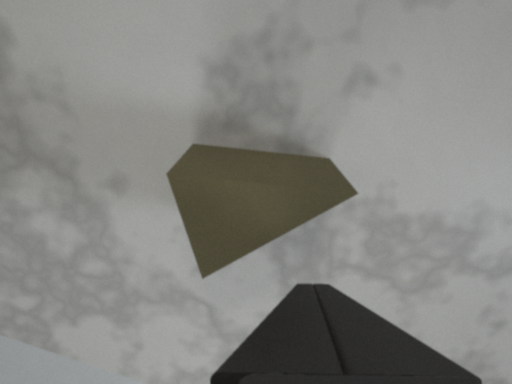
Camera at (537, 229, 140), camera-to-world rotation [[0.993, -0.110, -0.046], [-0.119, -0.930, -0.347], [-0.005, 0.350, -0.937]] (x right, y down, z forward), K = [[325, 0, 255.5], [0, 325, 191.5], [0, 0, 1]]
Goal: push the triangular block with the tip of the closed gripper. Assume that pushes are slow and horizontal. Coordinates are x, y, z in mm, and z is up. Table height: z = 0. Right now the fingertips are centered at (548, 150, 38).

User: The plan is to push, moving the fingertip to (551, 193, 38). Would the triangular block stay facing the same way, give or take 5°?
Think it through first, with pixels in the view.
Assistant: The push goes from (312, 287) to (311, 178).
In the view, it goes mostly up.
The center of mass is at (244, 193). Projected to the push's height, it's at (242, 210).
The push's line passes right of the center of mass.
Pushing up, right of the center of mass, turns it counterclockwise.
Answer: No.

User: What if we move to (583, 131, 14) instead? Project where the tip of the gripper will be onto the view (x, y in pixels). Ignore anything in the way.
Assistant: (380, 282)

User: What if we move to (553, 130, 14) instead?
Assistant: (315, 289)
